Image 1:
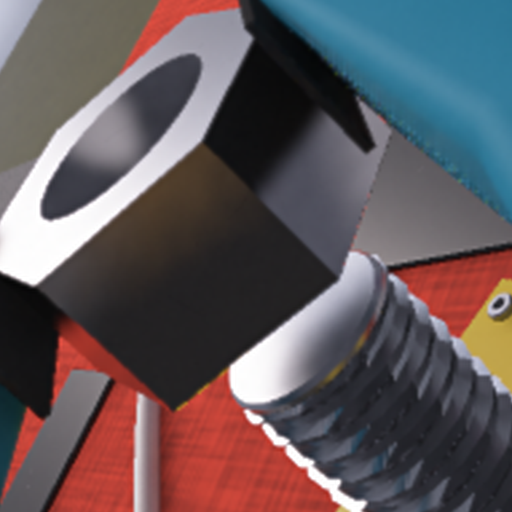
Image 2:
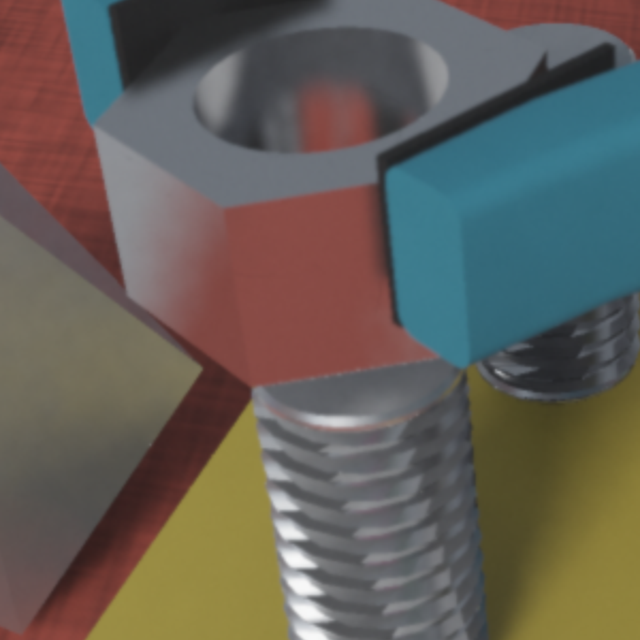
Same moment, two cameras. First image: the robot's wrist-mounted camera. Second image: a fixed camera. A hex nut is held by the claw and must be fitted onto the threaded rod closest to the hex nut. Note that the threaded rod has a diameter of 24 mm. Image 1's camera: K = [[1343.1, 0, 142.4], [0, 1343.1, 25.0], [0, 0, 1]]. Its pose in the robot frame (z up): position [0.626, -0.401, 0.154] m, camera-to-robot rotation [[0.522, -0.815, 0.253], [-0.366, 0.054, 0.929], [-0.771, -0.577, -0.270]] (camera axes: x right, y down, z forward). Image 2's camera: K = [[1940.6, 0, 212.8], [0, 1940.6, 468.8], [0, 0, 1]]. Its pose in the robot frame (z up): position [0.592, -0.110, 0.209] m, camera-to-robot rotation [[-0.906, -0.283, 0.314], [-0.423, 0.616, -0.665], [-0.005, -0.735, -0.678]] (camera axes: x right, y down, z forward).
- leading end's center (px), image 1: (243, 256)
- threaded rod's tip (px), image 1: (300, 324)
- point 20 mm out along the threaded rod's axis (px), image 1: (183, 210)
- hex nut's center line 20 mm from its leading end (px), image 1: (121, 138)
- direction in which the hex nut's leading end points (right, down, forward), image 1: [0.69, 0.69, 0.23]
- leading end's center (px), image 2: (340, 263)
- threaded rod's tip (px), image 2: (355, 354)
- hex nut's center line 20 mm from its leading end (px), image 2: (319, 90)
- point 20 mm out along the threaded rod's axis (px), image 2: (337, 193)
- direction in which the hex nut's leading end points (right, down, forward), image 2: [0.14, 0.77, 0.62]
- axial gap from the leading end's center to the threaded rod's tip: 11.1 mm
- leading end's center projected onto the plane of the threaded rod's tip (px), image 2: (350, 350)
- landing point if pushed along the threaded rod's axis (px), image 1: (307, 319)

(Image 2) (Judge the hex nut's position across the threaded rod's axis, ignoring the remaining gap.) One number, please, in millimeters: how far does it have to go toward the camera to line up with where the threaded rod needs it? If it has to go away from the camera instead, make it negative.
+0.8 mm
